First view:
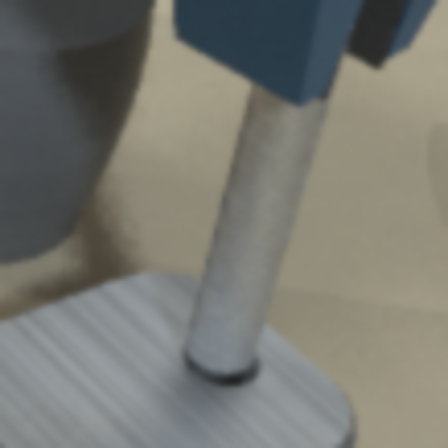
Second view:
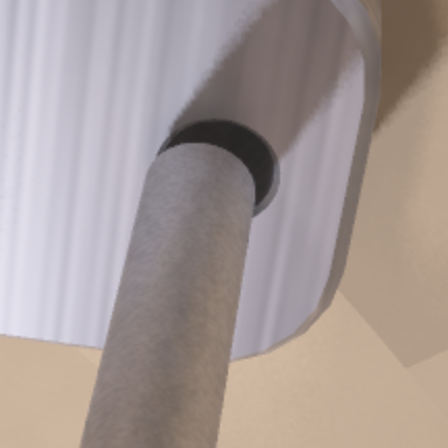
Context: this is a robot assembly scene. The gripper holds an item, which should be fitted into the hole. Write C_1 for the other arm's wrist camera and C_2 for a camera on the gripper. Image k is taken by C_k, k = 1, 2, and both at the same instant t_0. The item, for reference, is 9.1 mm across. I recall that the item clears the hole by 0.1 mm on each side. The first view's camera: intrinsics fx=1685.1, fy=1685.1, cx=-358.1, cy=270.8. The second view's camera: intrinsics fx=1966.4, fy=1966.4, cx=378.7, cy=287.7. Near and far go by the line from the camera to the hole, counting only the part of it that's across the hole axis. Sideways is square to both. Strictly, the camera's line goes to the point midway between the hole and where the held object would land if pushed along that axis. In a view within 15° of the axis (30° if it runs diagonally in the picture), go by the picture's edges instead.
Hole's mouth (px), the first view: [221, 360]
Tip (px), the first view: [219, 349]
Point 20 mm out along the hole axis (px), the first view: [255, 246]
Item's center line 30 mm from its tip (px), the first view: [268, 174]
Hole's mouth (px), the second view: [217, 173]
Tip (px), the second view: [199, 190]
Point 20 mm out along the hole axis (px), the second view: [199, 315]
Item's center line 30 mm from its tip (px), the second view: [153, 423]
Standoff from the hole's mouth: 3 mm
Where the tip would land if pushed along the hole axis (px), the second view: [202, 173]
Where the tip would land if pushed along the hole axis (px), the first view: [215, 364]
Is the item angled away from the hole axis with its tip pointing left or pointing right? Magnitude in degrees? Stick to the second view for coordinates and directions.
Right, 2°
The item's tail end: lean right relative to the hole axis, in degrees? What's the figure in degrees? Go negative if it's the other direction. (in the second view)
-2
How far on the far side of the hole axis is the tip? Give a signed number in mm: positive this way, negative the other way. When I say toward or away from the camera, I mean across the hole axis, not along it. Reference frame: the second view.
0
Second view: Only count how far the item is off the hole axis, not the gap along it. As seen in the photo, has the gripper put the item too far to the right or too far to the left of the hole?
It has put it too far to the left.
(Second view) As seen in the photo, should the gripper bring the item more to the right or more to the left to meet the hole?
It should bring it more to the right.
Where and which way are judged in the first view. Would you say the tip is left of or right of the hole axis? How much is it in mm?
Left, 1 mm
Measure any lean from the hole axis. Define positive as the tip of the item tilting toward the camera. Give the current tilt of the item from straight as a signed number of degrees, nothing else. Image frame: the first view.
-2
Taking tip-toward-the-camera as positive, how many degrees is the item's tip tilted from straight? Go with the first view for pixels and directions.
-2 degrees
